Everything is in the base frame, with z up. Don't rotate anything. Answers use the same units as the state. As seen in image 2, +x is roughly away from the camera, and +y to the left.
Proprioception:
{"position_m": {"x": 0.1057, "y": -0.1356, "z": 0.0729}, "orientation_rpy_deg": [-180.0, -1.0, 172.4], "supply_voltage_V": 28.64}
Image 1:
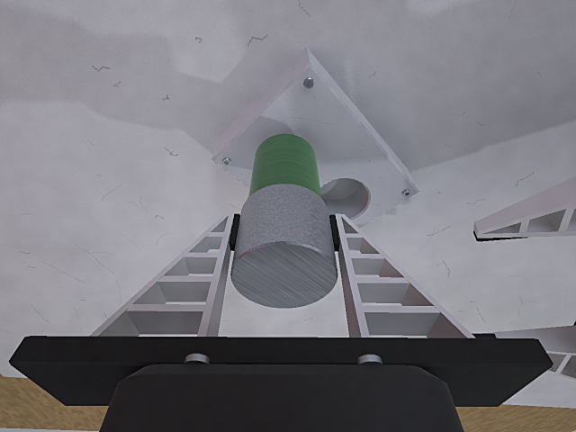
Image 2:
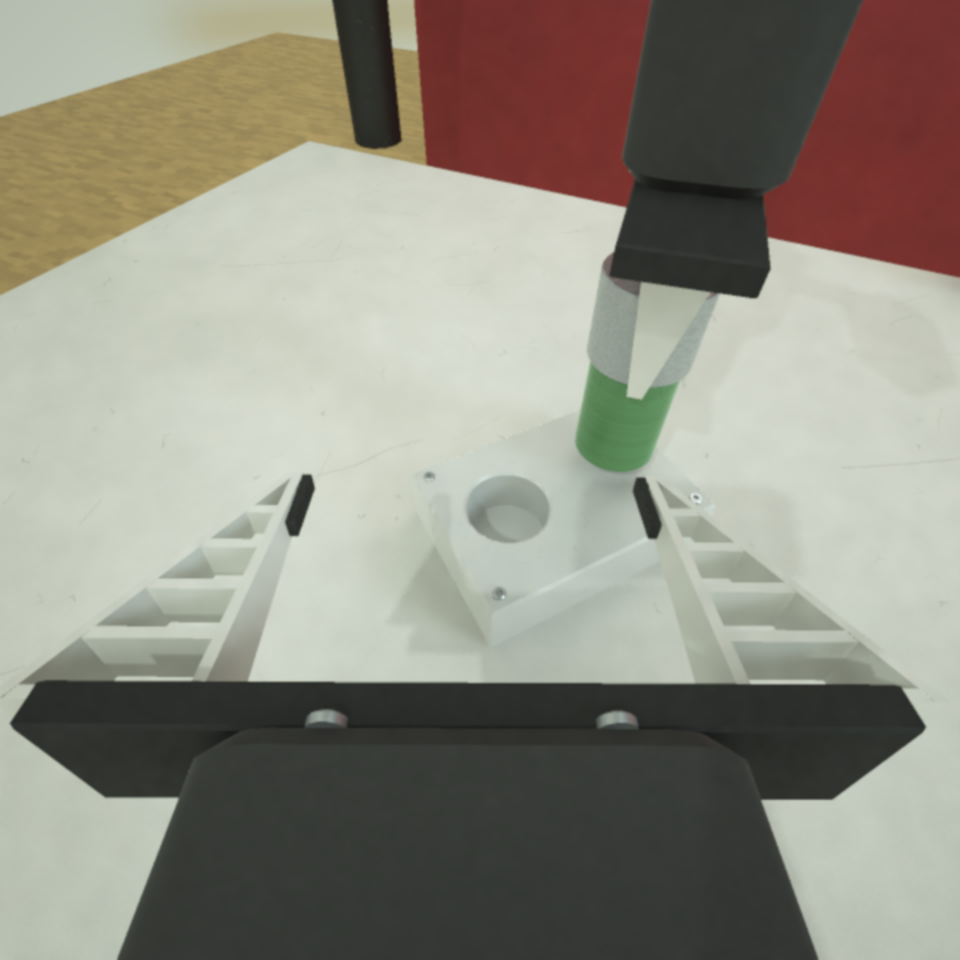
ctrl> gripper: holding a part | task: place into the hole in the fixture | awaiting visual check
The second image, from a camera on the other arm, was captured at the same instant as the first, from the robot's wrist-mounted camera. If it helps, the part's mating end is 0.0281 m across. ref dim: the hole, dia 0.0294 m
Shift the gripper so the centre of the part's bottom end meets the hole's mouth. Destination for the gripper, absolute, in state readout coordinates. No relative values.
{"x": 0.0790, "y": -0.1010, "z": 0.0628}
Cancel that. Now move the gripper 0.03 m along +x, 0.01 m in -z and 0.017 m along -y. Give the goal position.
{"x": 0.1357, "y": -0.1526, "z": 0.0629}
